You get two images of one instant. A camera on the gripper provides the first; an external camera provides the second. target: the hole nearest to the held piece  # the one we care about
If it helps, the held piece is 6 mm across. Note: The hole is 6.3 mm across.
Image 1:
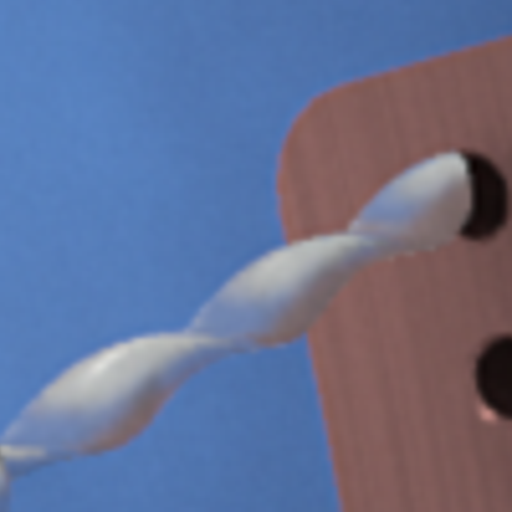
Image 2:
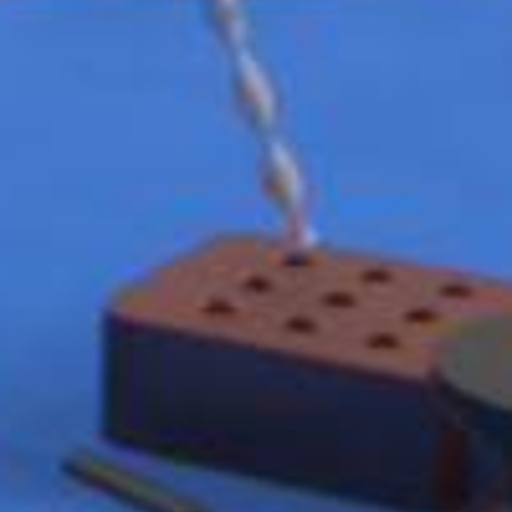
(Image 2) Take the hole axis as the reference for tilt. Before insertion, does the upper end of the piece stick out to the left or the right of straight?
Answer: left

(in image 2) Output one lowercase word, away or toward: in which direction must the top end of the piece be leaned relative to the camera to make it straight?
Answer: away

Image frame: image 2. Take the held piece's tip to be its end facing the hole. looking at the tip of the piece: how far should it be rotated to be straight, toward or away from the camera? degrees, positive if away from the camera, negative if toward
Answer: -5°

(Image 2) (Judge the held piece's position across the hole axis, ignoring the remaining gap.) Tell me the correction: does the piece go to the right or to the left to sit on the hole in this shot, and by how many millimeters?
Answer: To the left, 0.8 millimeters

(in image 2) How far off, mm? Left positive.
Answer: -0.8 mm
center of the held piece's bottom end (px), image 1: (456, 188)
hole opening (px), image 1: (468, 199)
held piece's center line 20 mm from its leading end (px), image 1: (262, 309)
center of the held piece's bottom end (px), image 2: (302, 246)
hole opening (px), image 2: (296, 260)
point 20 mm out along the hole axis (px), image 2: (301, 140)
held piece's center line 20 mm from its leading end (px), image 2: (263, 136)
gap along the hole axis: 2.0 mm
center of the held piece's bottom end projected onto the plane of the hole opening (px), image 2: (301, 258)
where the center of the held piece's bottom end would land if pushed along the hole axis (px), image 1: (470, 184)
